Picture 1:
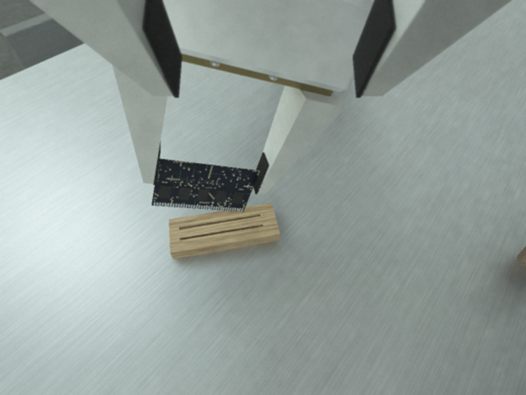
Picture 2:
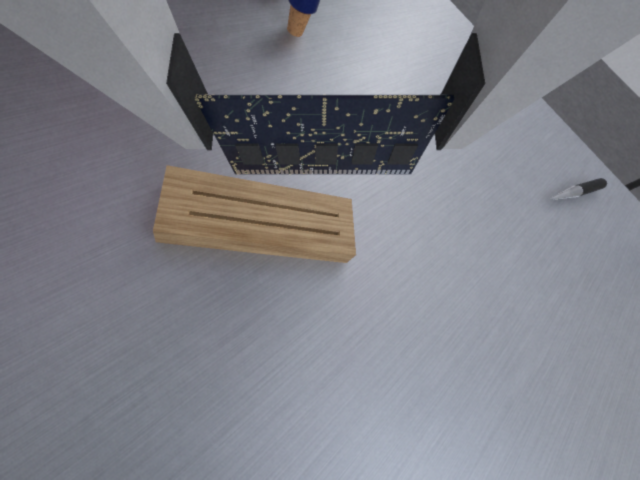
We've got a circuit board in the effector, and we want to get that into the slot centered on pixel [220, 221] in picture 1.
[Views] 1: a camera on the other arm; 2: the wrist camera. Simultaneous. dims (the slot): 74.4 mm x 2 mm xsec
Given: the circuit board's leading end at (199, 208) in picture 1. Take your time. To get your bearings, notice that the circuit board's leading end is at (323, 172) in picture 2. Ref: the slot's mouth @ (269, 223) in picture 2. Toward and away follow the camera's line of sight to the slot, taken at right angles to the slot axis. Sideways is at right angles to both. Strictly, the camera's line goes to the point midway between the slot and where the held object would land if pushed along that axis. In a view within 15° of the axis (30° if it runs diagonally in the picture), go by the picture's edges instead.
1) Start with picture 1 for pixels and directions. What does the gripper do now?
Swing the circuit board's upper end 20° left and 8° towards the camera, pivoting on its lower end. Move the circuit board 15 mm right and 7 mm away from the camera. Then push it straight in.
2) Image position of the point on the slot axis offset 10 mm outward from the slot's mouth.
(219, 215)
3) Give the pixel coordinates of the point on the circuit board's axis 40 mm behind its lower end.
(210, 169)
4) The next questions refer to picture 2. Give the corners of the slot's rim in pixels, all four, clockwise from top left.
(192, 210), (336, 231), (337, 234), (191, 214)
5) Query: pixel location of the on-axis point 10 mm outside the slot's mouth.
(274, 213)
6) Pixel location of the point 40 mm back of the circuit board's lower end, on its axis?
(324, 106)
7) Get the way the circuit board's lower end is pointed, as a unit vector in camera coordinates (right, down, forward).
[0.00, 0.26, 0.96]
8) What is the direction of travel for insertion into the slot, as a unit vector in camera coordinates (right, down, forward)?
[-0.34, 0.39, 0.86]
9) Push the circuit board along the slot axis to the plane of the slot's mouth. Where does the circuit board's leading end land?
(298, 214)
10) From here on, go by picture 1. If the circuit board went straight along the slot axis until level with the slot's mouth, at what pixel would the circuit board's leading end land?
(205, 231)
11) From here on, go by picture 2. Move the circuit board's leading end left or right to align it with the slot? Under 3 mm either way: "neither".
left
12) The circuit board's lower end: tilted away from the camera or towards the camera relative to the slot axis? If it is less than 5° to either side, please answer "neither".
away
